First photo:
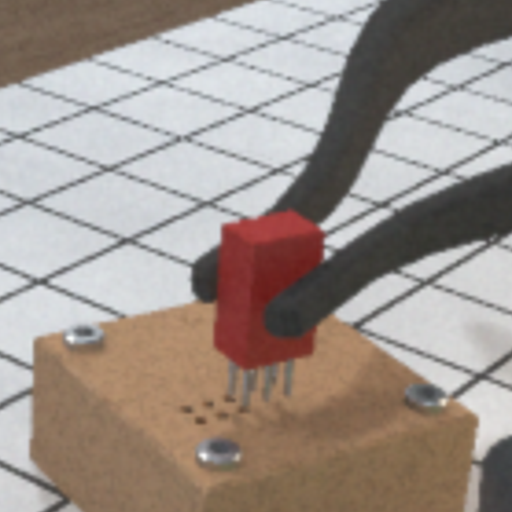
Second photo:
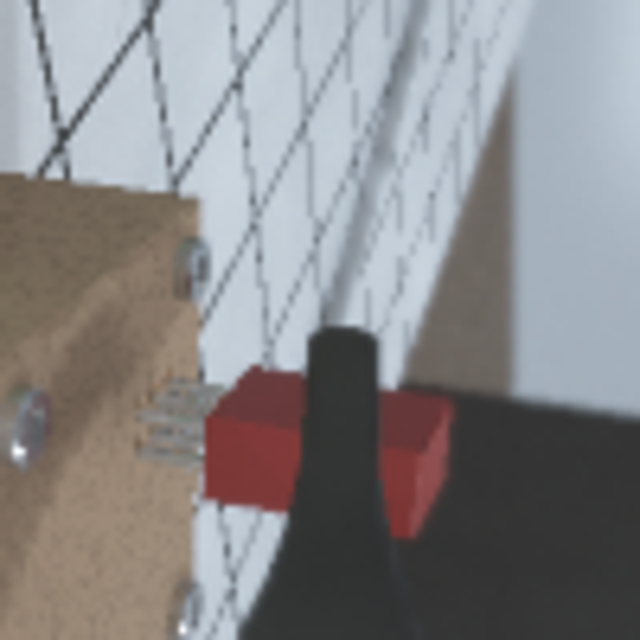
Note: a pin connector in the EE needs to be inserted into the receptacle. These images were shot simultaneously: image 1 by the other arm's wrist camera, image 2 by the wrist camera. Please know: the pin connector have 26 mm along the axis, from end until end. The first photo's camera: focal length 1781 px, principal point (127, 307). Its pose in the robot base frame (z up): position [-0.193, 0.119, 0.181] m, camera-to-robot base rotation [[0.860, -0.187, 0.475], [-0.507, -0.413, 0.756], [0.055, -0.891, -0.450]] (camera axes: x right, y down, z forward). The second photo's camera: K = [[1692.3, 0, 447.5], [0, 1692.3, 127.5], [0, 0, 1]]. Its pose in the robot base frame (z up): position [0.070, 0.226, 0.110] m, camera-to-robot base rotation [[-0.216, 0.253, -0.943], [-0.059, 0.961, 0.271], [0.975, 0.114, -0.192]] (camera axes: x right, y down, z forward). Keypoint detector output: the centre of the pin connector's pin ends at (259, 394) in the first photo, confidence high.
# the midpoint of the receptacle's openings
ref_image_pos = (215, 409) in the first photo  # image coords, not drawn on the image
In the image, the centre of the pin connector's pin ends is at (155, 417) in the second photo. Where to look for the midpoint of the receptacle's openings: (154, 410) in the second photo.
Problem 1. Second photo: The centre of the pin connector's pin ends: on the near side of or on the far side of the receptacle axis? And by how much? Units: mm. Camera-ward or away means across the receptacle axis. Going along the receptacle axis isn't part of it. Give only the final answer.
Near side, 6.1 mm
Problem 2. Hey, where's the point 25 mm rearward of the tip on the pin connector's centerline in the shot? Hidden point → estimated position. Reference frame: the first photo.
(273, 231)
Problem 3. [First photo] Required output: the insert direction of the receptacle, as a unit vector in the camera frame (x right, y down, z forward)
[-0.06, 0.89, 0.45]
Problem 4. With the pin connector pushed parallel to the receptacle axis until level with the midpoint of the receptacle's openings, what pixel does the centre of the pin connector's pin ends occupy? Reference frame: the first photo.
(258, 408)
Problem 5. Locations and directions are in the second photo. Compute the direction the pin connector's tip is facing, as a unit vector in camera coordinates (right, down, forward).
[-0.97, -0.14, 0.18]
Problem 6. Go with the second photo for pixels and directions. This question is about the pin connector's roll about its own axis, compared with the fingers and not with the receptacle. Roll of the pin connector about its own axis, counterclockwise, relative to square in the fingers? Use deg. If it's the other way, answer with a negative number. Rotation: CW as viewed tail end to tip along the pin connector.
-14
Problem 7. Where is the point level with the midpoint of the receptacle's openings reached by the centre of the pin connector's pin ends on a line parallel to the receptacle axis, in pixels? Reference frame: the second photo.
(130, 413)
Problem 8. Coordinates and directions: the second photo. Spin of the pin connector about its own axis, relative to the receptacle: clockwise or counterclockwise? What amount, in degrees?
Clockwise, 1°
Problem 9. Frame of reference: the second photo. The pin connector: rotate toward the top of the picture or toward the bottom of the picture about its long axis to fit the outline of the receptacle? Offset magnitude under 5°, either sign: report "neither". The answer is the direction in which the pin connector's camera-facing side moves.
neither
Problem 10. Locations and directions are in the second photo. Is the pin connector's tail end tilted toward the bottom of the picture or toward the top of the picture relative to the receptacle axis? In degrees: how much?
Down, 1°
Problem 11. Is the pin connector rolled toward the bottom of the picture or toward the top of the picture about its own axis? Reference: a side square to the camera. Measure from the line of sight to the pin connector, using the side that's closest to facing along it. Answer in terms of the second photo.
Down
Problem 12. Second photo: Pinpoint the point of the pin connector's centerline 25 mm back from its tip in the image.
(426, 465)
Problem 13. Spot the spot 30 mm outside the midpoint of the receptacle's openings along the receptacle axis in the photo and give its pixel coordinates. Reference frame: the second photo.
(468, 458)
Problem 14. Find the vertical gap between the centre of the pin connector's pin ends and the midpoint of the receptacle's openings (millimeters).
2.3 mm
